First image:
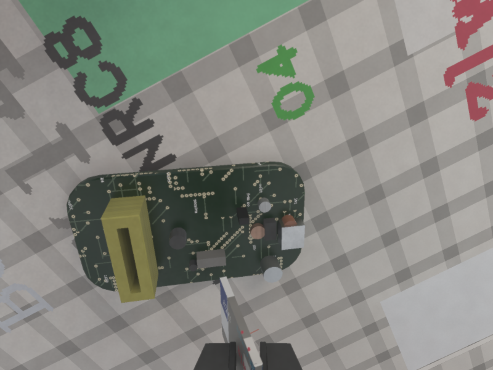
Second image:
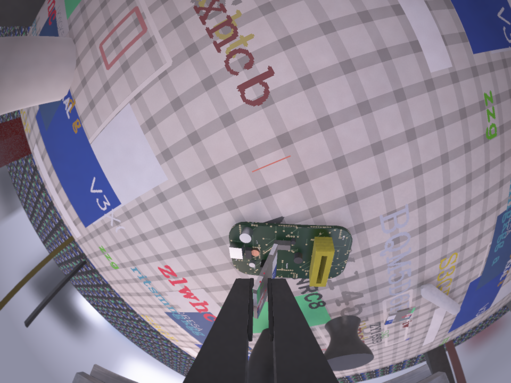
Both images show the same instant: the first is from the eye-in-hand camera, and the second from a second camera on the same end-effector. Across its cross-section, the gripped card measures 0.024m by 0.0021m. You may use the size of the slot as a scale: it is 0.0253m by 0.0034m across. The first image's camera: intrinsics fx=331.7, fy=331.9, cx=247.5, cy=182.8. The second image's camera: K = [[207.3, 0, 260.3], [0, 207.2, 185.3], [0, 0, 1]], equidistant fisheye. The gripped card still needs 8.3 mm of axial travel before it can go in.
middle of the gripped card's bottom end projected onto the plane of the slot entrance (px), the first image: (221, 288)
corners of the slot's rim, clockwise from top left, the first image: (116, 228), (128, 227), (141, 292), (130, 293)
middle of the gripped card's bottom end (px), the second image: (275, 260)
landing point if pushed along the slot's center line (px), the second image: (276, 250)
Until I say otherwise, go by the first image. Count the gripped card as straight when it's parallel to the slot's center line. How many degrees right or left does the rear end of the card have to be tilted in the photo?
10.0° left.
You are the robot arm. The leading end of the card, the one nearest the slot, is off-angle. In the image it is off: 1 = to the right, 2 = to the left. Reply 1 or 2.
2
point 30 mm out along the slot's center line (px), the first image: (107, 339)
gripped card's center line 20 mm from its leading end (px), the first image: (242, 357)
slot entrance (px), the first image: (129, 262)
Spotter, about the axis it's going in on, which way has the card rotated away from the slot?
Clockwise
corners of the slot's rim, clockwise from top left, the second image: (321, 255), (327, 256), (321, 283), (316, 283)
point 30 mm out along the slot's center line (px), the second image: (324, 310)
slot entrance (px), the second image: (321, 270)
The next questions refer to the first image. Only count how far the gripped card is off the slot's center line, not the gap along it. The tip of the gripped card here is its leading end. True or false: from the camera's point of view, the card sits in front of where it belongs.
False
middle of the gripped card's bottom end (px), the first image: (223, 306)
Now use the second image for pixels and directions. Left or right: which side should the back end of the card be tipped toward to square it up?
Right
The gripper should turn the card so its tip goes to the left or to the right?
So the tip goes to the left.
